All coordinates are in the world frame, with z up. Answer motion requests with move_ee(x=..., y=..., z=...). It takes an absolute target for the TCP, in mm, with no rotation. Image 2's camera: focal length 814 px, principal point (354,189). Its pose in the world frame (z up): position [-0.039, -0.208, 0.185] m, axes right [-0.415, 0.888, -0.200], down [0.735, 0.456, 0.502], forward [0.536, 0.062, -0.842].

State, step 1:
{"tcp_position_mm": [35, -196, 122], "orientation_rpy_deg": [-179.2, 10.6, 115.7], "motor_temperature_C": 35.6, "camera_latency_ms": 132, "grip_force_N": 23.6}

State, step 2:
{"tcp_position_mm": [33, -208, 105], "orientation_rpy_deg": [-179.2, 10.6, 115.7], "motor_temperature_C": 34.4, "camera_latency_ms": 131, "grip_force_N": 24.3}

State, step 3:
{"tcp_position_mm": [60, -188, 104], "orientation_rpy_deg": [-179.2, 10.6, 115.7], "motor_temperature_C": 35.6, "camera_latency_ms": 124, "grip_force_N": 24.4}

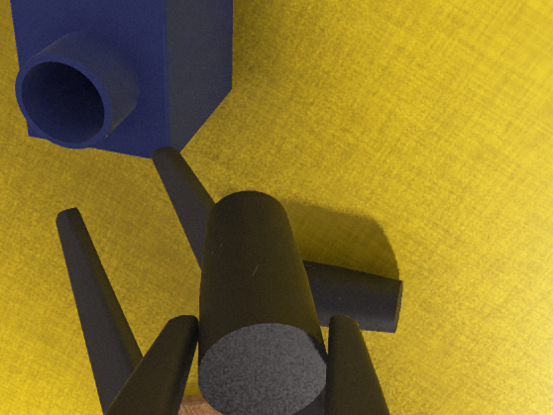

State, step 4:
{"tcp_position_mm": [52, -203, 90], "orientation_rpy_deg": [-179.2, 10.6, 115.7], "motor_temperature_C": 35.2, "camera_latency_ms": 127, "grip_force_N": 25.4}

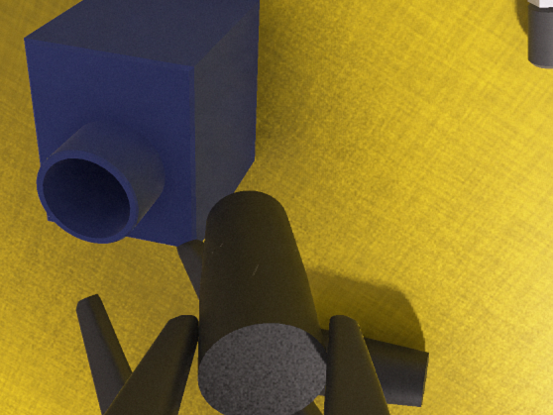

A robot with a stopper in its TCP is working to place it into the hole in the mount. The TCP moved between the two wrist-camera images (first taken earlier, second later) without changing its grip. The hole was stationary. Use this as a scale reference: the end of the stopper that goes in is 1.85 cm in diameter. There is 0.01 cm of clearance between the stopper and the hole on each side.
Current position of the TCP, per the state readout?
[52, -203, 90]
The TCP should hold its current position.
move_ee(x=52, y=-203, z=90)
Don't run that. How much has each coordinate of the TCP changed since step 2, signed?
[19, 5, -15]
